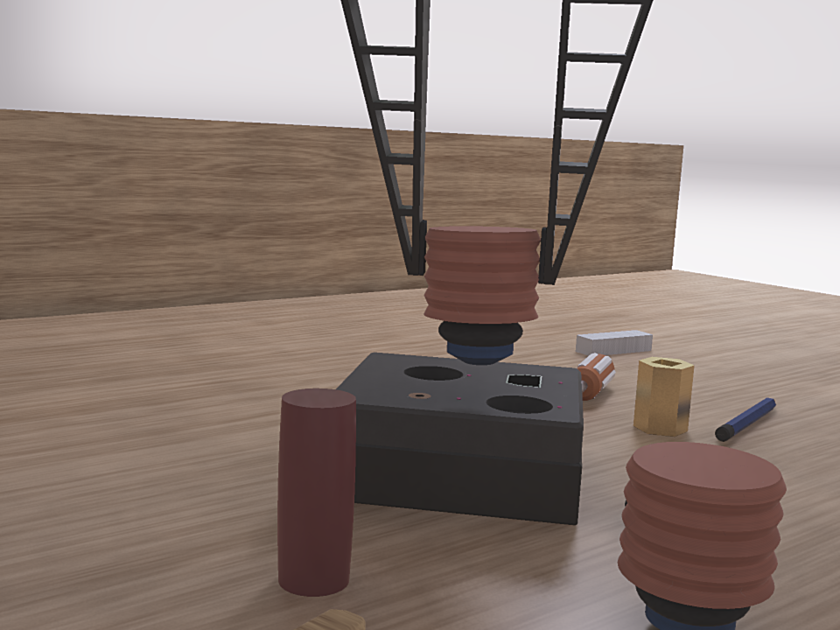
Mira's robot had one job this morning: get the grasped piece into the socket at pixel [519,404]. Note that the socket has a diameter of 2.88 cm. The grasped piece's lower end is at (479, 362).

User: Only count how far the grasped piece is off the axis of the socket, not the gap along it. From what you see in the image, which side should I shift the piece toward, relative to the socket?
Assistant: The right
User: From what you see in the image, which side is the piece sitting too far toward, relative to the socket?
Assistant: The left
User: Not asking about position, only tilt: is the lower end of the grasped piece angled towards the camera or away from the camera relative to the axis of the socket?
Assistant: Towards
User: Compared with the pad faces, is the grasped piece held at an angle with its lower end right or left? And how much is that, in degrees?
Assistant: 2° right
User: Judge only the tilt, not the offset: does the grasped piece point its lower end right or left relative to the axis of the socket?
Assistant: Right
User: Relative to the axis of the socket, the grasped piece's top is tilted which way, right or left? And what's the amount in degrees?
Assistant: 2° left
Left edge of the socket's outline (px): (486, 401)
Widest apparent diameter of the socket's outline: 67 px
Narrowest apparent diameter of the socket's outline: 18 px
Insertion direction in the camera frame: [-0.05, 0.98, 0.18]
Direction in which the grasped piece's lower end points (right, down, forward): [-0.02, 0.99, 0.14]
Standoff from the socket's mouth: 17.4 mm
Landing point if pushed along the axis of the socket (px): (477, 401)
